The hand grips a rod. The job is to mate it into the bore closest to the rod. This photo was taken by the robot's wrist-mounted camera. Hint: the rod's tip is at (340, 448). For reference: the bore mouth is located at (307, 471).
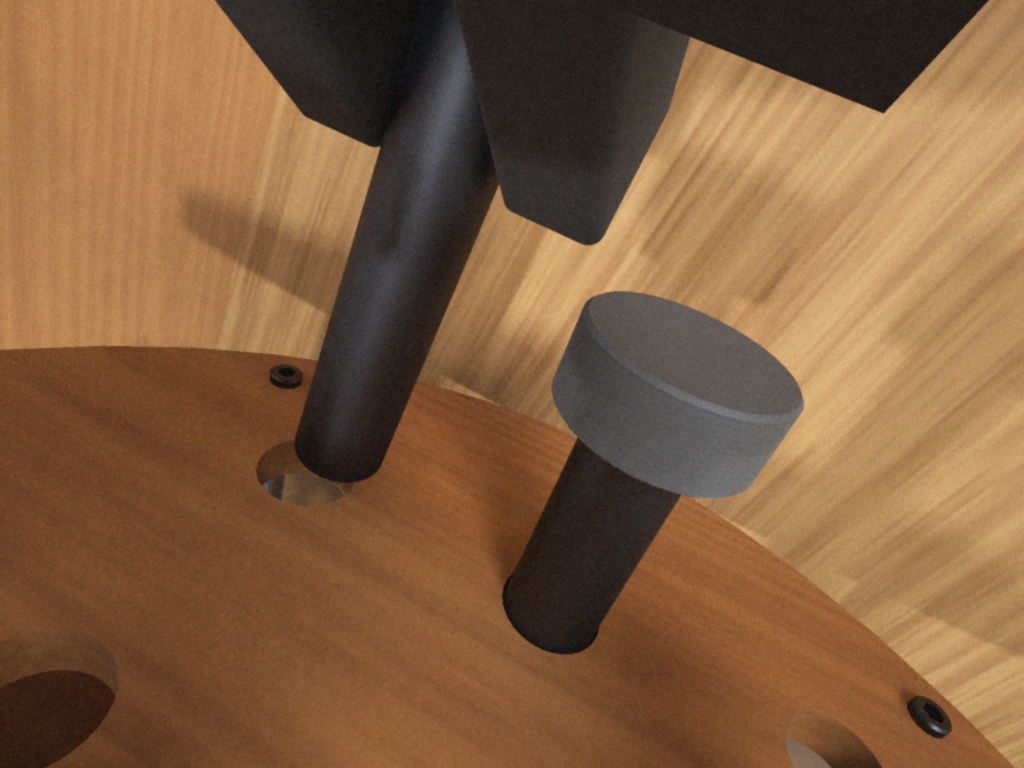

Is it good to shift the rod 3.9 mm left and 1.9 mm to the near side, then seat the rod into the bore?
Not yet. Tilt the rod's rear end 5° left and 5° to the far side, pivoting on its tip. Then make that move, and push it straight in.
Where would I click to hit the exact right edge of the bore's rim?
(355, 478)
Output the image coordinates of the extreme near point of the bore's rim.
(299, 505)
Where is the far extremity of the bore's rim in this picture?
(314, 440)
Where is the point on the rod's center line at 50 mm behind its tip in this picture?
(459, 113)
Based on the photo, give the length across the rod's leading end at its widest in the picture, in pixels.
91 px
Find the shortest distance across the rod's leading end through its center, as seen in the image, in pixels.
63 px
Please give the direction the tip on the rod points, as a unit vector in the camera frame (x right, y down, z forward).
[-0.39, 0.74, 0.54]
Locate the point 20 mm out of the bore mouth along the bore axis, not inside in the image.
(328, 356)
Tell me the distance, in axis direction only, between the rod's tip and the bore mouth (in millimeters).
3.5 mm
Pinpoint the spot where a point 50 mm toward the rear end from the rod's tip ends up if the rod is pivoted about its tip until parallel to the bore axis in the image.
(418, 89)
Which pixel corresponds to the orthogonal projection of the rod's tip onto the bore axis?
(310, 452)
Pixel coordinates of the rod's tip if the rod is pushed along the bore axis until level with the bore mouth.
(336, 466)
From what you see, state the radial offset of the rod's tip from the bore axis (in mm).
4.3 mm
